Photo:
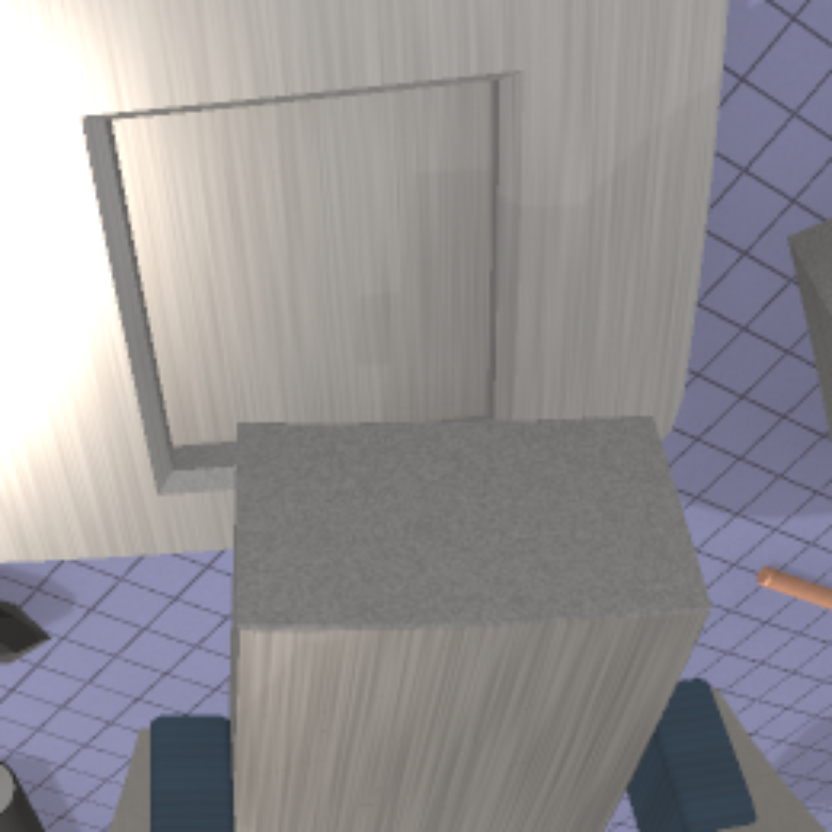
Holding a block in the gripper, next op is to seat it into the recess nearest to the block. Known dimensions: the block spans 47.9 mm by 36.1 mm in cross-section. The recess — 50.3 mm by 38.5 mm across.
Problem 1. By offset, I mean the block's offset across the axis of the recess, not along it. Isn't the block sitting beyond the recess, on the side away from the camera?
Yes
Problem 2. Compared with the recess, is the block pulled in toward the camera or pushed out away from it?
Pushed out
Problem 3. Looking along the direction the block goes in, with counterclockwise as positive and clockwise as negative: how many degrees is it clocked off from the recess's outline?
-7°
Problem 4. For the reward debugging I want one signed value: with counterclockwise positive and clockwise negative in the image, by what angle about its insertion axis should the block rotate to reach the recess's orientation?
7°
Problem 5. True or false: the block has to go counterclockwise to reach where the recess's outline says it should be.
True.
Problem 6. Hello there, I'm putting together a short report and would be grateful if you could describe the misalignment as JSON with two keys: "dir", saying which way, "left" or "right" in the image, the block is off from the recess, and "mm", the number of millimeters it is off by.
{"dir": "right", "mm": 6}
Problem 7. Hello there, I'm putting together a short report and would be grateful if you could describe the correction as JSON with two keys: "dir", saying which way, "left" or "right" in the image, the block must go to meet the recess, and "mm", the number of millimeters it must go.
{"dir": "left", "mm": 6}
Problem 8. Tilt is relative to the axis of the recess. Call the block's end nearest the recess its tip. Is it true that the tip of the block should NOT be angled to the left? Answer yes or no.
no
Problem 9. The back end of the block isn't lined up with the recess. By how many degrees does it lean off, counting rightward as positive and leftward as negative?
-2°
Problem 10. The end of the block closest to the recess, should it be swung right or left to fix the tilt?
It should be swung left.
